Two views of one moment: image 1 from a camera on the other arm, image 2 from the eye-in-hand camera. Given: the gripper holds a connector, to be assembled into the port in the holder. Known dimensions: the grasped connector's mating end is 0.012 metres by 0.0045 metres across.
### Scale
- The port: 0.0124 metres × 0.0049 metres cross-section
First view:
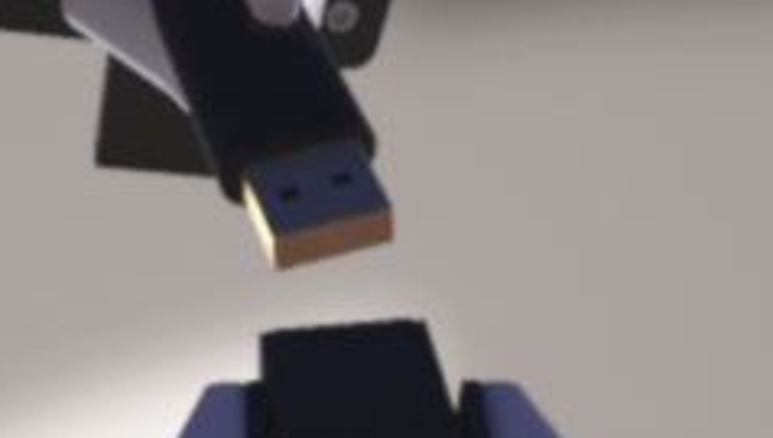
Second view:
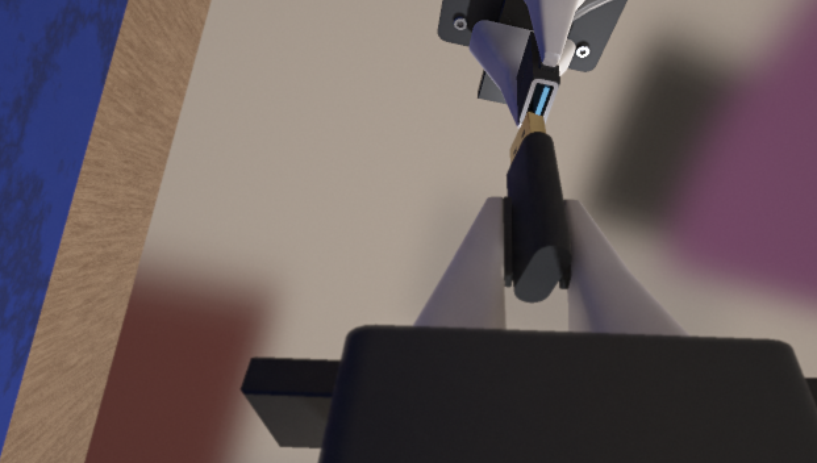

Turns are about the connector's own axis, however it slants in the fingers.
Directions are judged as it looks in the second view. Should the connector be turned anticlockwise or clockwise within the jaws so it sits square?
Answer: Anticlockwise
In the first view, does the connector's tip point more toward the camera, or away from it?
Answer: Toward
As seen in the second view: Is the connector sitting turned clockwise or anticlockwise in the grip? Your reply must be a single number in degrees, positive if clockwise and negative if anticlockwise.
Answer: 19
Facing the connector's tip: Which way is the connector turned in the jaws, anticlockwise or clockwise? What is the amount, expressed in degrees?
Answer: 19 degrees anticlockwise
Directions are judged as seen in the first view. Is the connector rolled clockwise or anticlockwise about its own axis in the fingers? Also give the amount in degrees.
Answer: 19 degrees anticlockwise
